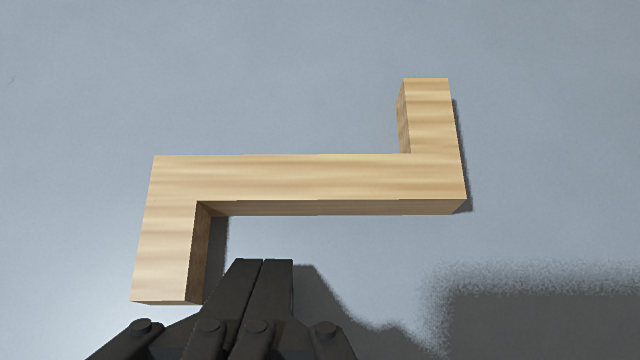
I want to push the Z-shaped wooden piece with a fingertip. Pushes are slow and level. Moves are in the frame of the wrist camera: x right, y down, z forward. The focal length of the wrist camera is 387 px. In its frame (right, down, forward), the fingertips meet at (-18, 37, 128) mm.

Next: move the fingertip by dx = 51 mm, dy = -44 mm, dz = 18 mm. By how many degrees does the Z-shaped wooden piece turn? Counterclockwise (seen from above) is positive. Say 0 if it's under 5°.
14

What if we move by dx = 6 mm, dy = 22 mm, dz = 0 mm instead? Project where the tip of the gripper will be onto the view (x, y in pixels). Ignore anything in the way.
(283, 357)

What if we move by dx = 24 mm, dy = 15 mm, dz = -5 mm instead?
(337, 342)
